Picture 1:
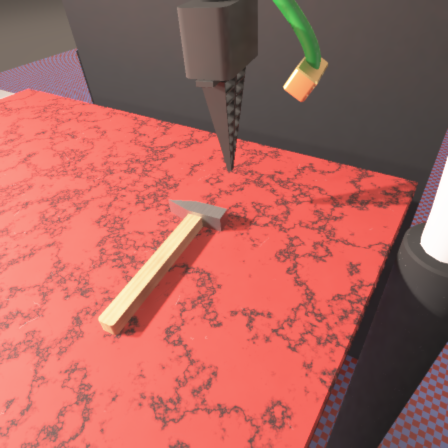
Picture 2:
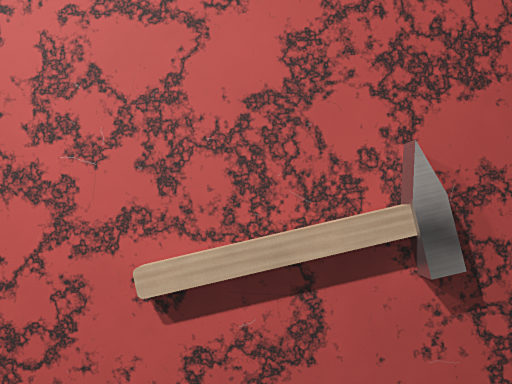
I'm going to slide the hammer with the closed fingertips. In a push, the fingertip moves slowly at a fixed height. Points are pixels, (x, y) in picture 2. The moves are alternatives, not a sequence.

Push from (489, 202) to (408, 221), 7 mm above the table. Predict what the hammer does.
It slides along with almost no turn.

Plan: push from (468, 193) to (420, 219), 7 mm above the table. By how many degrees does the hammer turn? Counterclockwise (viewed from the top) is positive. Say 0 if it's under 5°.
0

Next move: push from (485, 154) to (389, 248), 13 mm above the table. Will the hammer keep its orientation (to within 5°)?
Yes.
